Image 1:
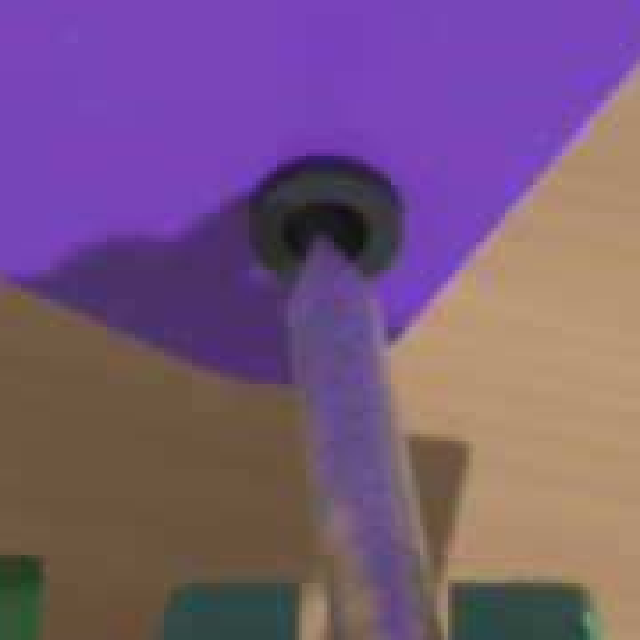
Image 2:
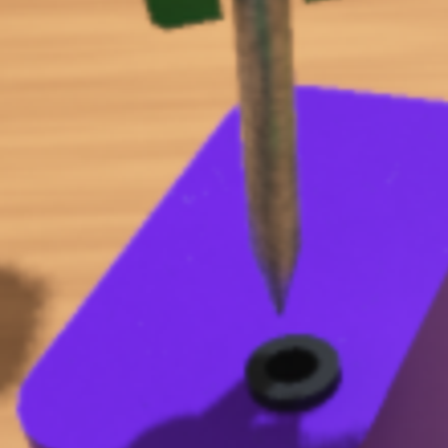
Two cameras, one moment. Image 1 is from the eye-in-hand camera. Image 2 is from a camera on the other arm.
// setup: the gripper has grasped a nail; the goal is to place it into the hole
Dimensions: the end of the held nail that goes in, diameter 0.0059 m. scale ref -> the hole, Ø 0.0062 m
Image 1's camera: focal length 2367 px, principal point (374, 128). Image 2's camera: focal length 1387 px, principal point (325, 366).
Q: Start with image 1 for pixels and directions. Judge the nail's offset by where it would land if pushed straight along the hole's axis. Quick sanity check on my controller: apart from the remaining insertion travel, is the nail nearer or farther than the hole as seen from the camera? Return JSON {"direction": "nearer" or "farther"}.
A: {"direction": "nearer"}
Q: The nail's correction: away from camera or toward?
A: Away from the camera.
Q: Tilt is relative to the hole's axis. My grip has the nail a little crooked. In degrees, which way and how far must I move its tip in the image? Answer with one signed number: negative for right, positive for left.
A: -5°
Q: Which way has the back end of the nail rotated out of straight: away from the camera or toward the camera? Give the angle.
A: Toward the camera, 10°
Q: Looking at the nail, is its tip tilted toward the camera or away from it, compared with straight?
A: away
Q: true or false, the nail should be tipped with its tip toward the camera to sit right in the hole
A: true
